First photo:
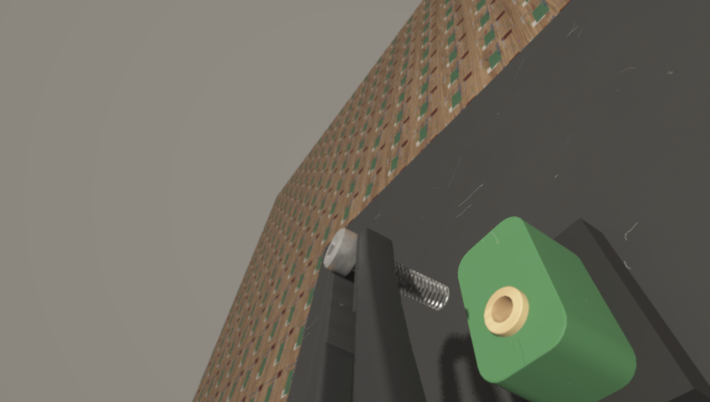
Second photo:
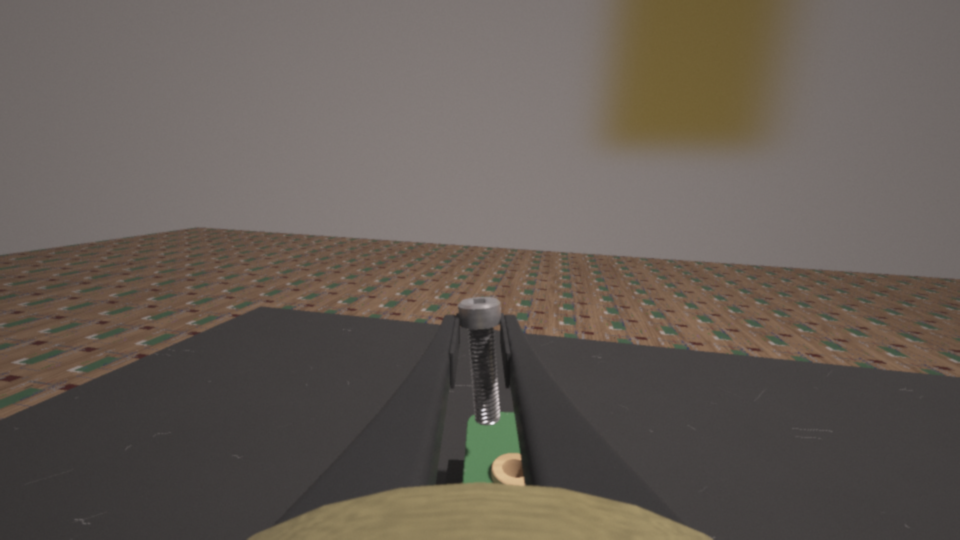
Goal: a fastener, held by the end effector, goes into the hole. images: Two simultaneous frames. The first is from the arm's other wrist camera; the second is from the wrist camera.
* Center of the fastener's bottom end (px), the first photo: (442, 298)
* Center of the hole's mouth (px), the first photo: (501, 309)
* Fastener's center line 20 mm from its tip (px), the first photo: (396, 276)
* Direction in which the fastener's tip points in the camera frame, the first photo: [0.88, 0.44, 0.19]
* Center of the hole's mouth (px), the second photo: (515, 468)
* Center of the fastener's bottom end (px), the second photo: (487, 419)
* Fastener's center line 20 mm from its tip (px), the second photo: (483, 369)
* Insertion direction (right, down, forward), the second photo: [-0.04, 0.97, 0.22]
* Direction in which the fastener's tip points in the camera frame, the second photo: [0.07, 0.99, 0.16]
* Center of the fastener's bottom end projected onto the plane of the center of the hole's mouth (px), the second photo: (485, 459)
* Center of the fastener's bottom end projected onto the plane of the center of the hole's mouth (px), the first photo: (477, 317)
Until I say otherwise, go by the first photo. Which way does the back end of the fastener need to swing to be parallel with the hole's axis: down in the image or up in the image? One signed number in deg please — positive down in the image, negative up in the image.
-2.8
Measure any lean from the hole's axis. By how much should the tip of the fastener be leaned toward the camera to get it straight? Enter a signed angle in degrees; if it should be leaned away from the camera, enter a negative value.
-6.8°
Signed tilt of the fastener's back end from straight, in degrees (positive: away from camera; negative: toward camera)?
+6.8°
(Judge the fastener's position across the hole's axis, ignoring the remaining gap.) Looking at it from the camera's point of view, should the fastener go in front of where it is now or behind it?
front
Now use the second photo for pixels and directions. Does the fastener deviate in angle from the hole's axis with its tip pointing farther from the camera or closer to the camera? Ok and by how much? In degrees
3.5° closer
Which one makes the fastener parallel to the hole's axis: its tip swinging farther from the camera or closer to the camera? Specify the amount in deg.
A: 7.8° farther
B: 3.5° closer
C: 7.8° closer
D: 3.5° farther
D
